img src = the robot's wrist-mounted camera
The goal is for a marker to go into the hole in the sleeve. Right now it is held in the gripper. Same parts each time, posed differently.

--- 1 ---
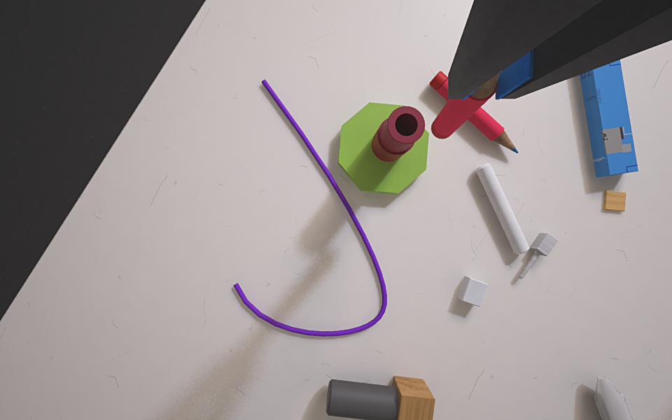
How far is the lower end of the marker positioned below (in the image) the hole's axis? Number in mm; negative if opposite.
4
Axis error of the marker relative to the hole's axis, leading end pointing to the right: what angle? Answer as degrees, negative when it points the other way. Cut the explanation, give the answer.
7
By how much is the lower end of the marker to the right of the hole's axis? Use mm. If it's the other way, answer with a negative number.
21

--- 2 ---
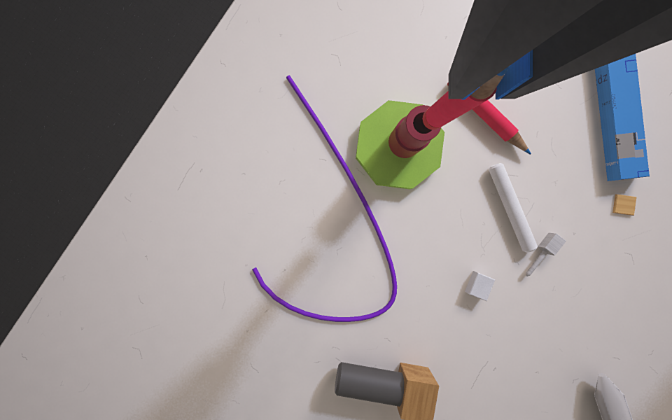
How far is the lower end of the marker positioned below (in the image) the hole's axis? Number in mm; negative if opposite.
2
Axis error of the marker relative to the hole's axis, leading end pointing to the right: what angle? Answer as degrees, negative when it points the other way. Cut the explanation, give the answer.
1
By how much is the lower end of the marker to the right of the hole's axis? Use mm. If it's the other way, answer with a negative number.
1

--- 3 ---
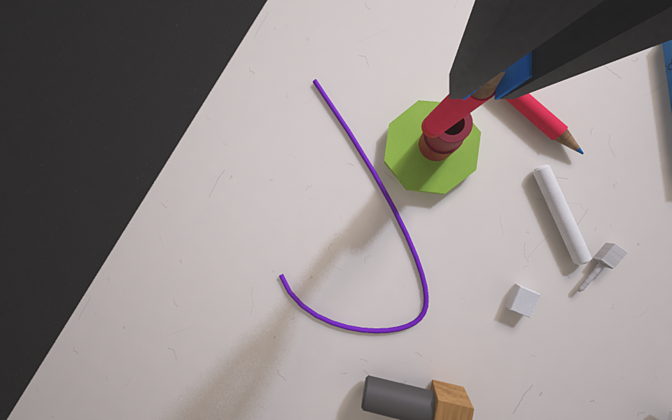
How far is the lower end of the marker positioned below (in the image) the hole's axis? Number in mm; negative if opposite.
2
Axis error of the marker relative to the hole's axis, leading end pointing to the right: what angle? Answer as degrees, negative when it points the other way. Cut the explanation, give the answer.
-8
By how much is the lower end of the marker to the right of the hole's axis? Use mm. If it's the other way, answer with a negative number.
-13

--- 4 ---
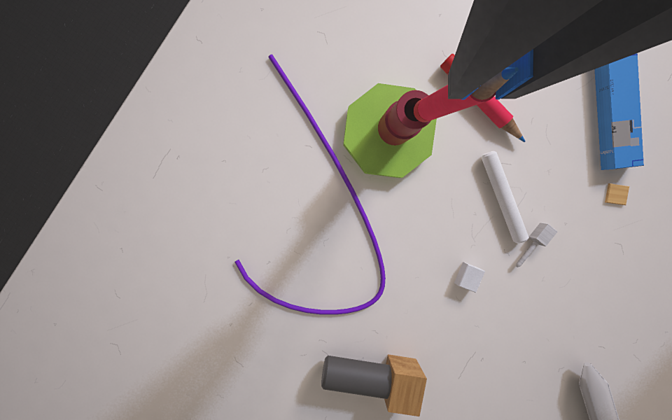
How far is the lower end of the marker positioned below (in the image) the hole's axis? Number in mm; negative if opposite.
2
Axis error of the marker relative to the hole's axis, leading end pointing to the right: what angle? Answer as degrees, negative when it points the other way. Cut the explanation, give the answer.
-3
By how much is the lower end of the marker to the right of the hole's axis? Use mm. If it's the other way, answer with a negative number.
5

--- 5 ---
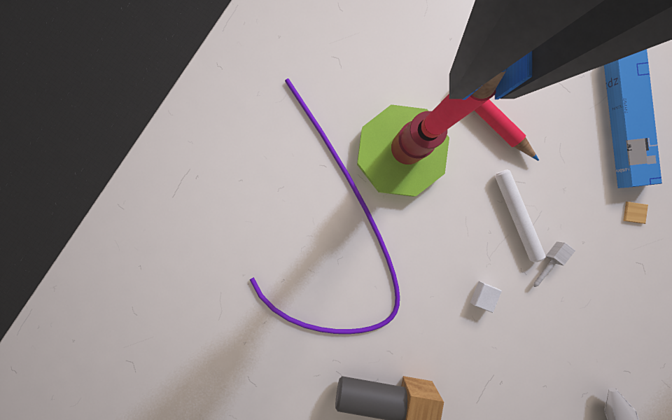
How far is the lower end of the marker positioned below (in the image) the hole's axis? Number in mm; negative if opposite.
0
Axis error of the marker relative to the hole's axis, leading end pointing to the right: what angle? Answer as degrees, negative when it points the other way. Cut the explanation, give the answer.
0
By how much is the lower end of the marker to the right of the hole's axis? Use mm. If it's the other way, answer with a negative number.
0

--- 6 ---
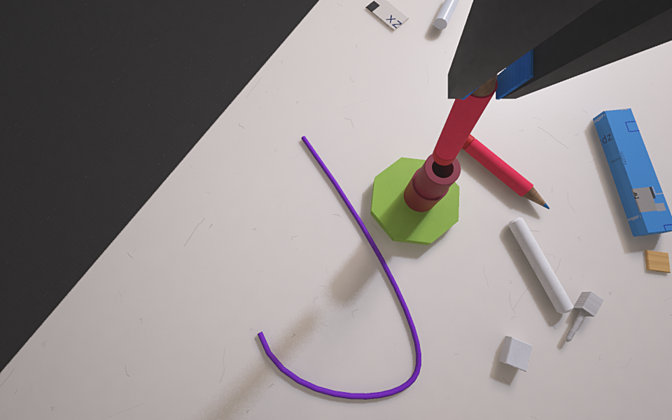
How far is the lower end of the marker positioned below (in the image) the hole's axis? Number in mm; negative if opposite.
0
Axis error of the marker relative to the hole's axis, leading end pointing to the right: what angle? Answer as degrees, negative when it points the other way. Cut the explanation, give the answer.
5
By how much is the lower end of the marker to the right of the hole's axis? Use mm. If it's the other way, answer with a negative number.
-5

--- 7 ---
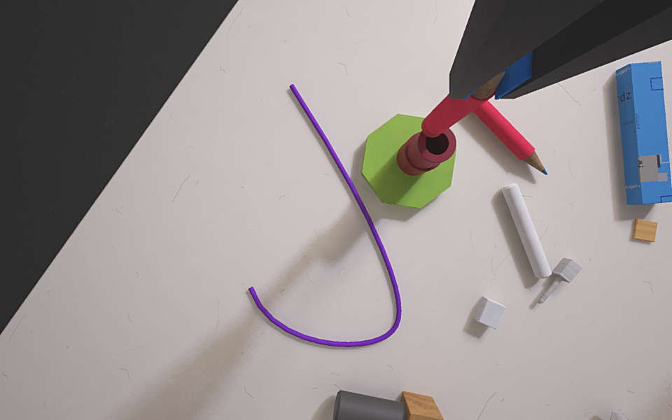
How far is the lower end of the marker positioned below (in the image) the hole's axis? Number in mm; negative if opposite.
-11
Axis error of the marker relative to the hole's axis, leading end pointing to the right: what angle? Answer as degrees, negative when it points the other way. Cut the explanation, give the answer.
0
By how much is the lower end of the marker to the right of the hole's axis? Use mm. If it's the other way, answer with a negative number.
-3

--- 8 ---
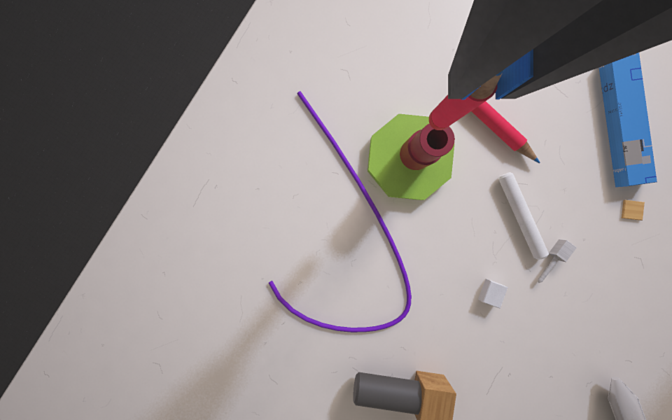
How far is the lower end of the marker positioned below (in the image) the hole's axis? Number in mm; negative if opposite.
-8
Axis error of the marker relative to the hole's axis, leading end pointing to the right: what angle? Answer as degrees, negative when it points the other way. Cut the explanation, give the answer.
4
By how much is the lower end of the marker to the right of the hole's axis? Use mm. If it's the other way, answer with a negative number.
-6
